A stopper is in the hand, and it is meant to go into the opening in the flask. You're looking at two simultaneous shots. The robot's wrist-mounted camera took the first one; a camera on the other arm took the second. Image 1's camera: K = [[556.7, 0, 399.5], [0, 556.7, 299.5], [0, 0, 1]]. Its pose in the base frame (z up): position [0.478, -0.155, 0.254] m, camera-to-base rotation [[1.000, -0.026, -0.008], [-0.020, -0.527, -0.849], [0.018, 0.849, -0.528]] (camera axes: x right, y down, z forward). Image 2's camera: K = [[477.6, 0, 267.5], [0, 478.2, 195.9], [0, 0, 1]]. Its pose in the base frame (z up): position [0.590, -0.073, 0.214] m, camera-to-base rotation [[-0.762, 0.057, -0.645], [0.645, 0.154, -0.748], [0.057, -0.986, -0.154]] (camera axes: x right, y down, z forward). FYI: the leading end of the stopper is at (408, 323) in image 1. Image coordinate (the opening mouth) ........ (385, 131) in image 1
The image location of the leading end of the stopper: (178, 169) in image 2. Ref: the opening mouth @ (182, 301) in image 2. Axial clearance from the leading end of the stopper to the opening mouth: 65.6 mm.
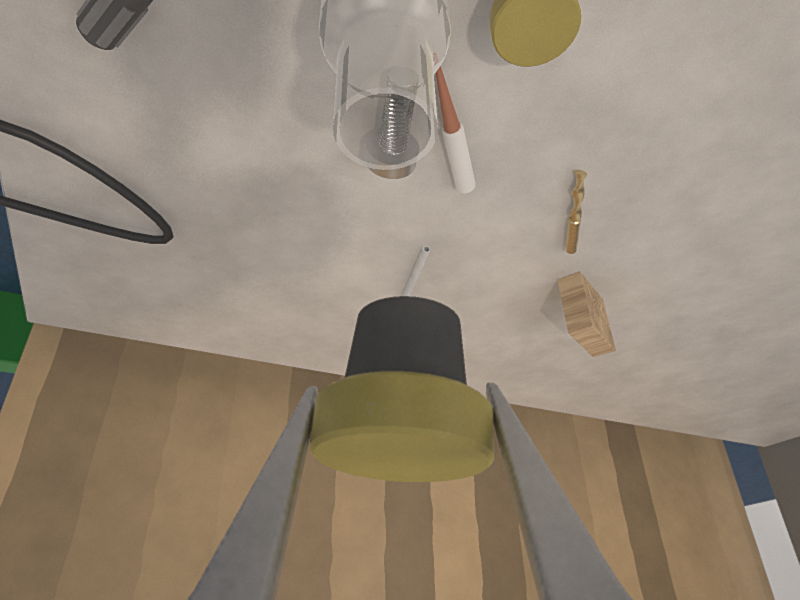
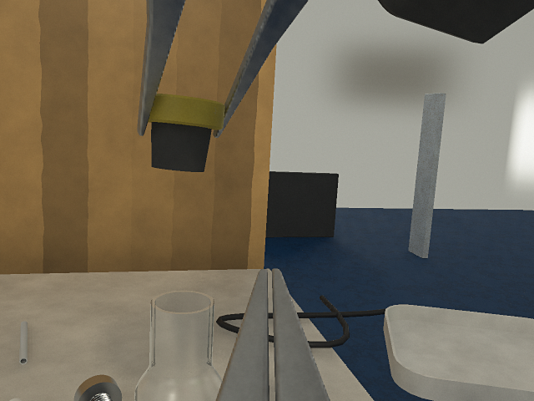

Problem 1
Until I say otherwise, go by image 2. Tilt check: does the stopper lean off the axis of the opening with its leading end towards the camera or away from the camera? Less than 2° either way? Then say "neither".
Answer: towards
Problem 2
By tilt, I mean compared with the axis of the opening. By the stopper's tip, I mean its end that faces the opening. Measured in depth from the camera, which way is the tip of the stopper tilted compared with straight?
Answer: Toward the camera
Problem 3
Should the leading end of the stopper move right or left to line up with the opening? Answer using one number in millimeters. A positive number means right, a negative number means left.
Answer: 4.1
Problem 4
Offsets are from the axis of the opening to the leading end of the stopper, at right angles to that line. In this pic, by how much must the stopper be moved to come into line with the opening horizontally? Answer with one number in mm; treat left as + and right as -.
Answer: -4.1 mm
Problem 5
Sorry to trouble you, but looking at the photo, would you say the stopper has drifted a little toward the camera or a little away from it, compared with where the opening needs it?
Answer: toward
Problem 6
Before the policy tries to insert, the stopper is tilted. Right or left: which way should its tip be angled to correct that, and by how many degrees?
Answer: Right, 3 degrees
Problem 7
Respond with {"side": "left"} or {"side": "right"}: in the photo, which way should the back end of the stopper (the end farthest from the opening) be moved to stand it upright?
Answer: {"side": "left"}
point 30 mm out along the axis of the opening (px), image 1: (386, 209)
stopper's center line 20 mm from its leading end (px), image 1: (404, 404)
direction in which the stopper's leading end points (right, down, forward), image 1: [0.06, -0.85, 0.52]
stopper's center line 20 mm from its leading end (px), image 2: (181, 125)
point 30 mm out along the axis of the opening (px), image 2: (184, 242)
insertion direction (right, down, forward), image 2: [-0.06, 0.99, 0.15]
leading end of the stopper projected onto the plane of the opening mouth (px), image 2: (174, 304)
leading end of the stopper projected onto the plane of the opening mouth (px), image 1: (402, 129)
